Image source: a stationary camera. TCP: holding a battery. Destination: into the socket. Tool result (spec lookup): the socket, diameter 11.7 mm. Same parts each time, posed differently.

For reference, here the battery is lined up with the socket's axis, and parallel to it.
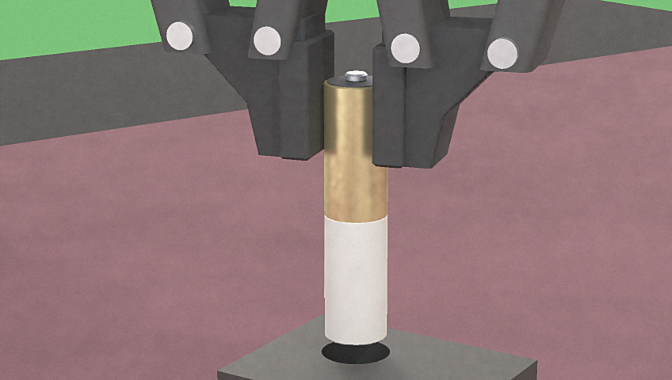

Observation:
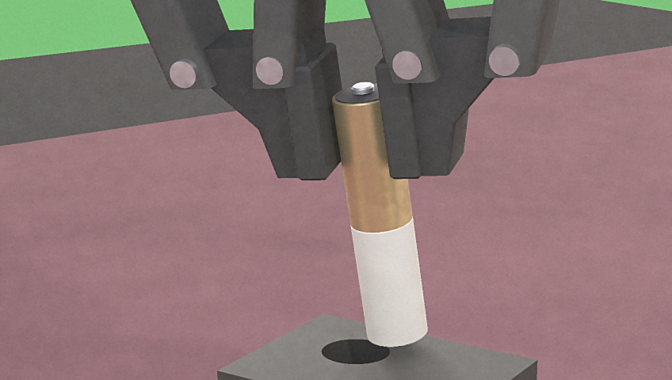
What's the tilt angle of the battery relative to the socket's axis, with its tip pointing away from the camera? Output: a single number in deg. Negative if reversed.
6
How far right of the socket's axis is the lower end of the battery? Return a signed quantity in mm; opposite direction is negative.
7.1
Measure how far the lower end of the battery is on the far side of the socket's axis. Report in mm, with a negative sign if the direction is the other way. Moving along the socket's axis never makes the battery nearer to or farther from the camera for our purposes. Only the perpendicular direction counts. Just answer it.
4.1
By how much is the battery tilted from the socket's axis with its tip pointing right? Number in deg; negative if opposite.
8
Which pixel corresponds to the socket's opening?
x=355, y=351
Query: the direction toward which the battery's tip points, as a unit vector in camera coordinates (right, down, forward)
[0.14, 0.92, 0.36]

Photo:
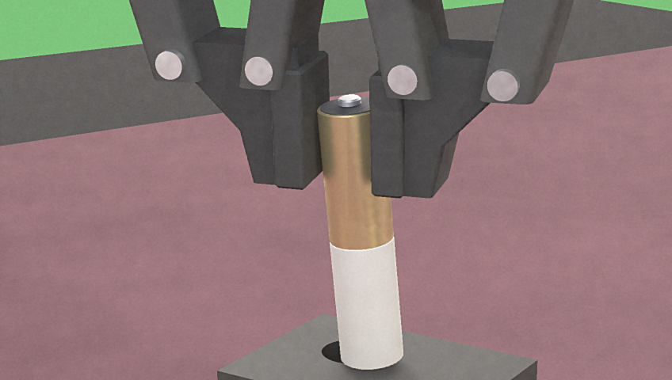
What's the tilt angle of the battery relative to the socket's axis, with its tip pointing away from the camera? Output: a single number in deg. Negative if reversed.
4
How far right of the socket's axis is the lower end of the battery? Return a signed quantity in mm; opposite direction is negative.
2.8
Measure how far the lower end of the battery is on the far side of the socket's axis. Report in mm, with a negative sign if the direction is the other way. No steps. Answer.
-4.4
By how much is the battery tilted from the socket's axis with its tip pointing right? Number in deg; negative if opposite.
5
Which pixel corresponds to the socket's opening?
x=355, y=351
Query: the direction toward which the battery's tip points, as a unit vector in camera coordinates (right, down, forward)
[0.09, 0.94, 0.33]

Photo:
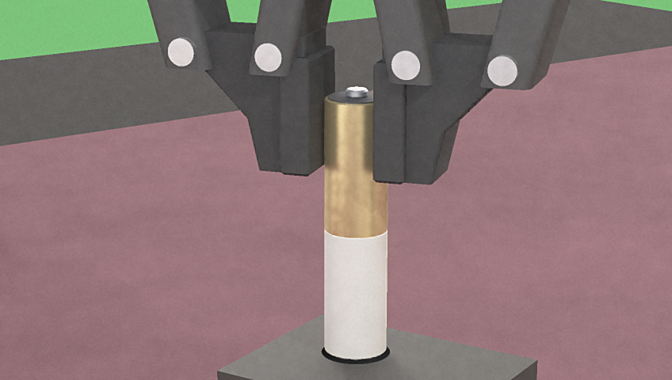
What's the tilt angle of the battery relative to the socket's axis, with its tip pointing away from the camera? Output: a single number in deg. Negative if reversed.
0
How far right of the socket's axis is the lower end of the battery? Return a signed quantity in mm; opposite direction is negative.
-0.1
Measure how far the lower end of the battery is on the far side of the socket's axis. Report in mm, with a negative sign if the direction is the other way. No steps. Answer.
0.4
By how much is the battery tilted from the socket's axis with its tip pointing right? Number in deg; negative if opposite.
0
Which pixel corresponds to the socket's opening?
x=355, y=351
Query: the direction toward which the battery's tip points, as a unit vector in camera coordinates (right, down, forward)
[0.00, 0.96, 0.26]

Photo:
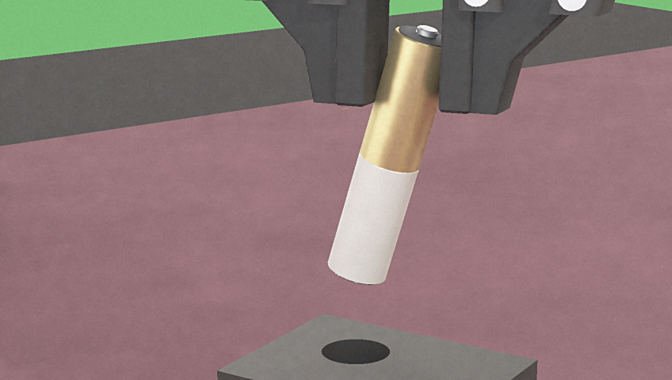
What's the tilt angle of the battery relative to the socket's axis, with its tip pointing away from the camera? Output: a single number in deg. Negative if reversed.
5
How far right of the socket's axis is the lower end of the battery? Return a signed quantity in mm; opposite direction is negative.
0.1
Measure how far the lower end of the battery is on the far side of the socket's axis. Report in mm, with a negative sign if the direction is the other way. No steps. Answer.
10.2
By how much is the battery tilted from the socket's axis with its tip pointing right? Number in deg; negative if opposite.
-15
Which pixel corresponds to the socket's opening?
x=355, y=351
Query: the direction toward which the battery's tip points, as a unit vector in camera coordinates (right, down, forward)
[-0.26, 0.90, 0.34]

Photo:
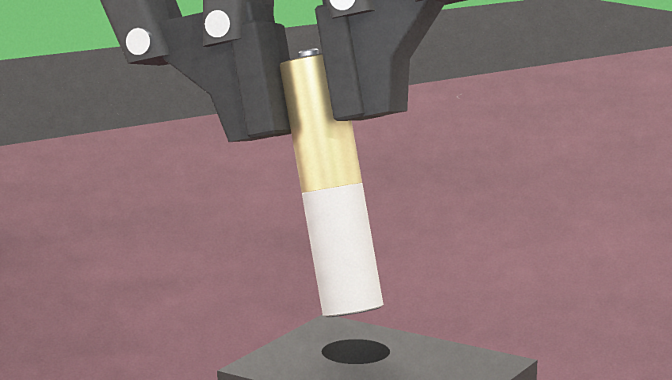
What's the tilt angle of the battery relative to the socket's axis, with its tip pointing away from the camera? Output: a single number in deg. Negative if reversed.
-16
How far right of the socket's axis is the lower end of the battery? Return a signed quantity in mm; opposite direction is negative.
-0.4
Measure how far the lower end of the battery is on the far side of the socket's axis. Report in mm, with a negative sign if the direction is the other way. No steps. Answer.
2.0
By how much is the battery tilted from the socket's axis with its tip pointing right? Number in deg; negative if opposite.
10
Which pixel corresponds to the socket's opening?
x=355, y=351
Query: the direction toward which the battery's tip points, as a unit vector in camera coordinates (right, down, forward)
[0.17, 0.99, -0.01]

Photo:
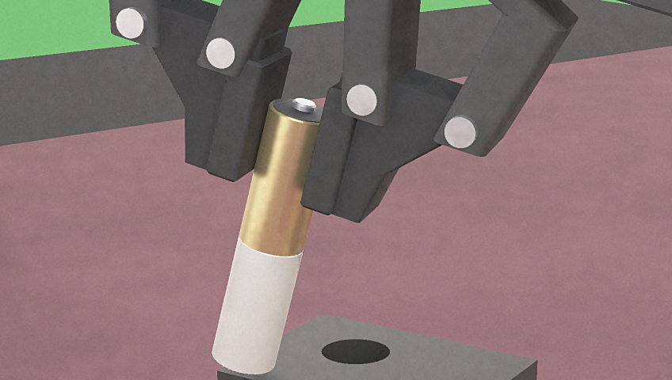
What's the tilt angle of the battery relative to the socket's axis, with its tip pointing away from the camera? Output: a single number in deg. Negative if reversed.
6
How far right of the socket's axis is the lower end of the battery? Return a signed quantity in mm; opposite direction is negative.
-18.8
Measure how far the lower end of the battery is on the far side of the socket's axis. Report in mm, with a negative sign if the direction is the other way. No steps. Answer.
-9.6
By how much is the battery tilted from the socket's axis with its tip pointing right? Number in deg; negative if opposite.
-13
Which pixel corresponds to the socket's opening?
x=355, y=351
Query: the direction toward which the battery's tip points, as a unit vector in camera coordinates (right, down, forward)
[-0.23, 0.91, 0.34]

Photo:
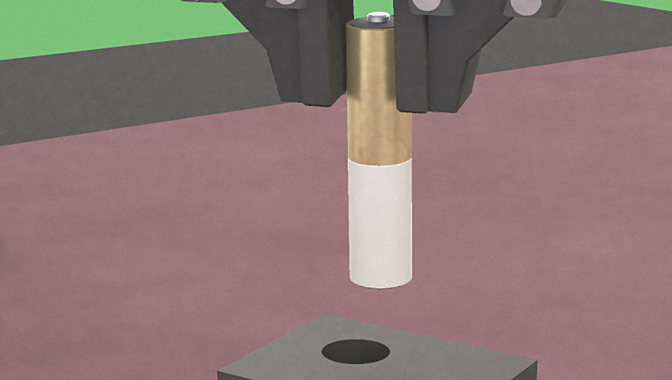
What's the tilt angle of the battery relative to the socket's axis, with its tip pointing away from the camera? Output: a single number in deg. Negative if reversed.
2
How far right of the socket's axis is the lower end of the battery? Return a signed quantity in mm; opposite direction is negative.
4.2
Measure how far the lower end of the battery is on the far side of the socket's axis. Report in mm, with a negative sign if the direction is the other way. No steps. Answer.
1.3
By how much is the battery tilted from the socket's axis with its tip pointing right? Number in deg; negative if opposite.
1
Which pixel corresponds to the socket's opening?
x=355, y=351
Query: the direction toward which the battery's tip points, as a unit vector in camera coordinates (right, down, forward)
[0.02, 0.95, 0.30]
